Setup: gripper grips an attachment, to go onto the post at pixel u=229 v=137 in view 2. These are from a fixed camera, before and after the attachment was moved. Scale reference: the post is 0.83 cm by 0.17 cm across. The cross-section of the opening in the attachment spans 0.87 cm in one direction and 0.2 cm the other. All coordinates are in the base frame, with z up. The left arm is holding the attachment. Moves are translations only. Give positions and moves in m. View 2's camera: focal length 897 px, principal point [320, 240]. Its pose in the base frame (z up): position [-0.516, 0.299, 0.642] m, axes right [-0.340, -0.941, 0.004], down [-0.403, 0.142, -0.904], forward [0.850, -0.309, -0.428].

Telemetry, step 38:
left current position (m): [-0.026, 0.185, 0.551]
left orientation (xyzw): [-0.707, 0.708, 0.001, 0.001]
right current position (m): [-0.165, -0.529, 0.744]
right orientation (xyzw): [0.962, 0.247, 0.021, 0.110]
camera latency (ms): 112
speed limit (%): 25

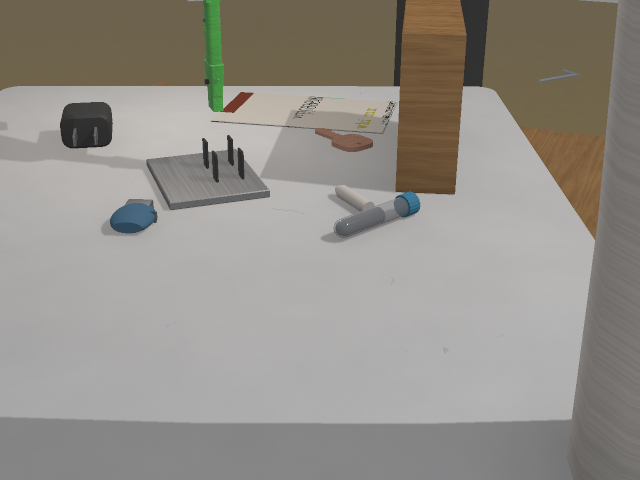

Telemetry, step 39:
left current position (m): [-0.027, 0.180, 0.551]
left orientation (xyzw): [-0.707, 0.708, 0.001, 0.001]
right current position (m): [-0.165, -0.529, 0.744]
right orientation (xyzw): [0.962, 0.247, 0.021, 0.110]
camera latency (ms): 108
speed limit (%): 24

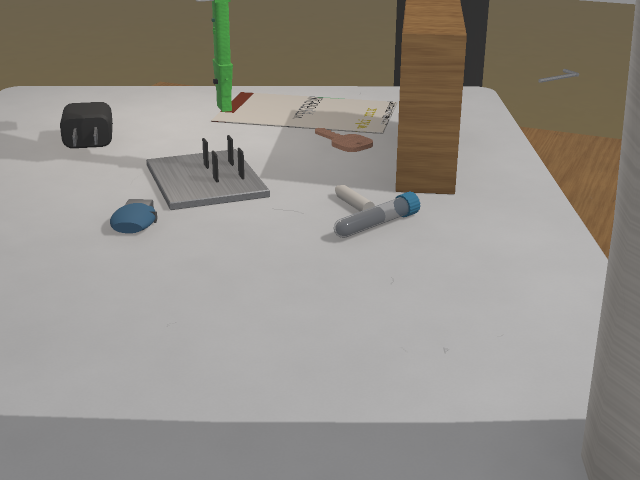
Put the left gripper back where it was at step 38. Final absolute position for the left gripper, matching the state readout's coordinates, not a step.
[-0.026, 0.185, 0.551]

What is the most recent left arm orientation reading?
[-0.707, 0.708, 0.001, 0.001]
